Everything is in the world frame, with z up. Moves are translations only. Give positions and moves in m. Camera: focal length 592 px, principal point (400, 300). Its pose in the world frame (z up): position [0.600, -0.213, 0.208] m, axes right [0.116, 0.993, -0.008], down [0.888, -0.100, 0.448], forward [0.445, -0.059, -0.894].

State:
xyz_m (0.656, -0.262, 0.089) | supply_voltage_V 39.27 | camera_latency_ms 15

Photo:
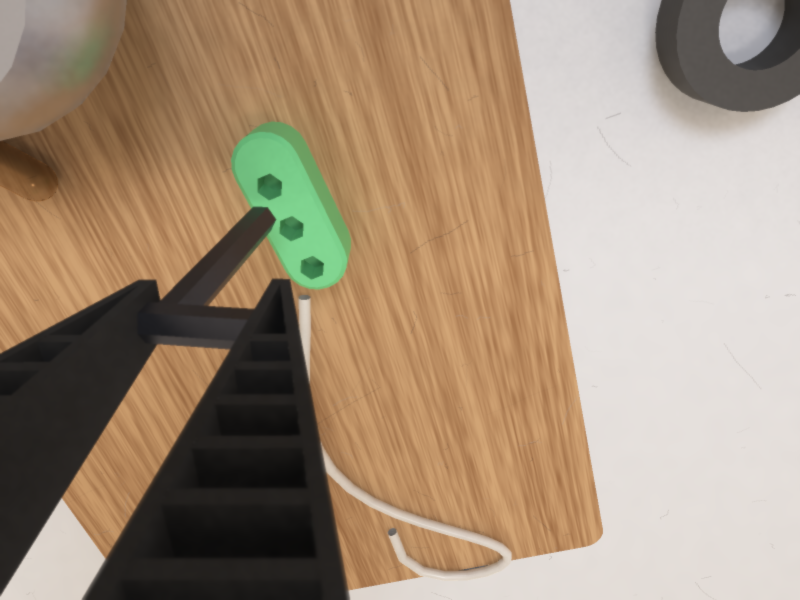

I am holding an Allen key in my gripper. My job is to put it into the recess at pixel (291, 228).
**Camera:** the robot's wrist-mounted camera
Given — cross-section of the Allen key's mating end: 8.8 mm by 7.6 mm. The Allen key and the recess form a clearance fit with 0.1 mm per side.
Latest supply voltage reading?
39.27 V
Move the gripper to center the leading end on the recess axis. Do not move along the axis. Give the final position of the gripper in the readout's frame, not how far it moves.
(0.667, -0.259, 0.089)
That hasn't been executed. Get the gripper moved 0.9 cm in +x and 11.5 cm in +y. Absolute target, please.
(0.665, -0.147, 0.089)
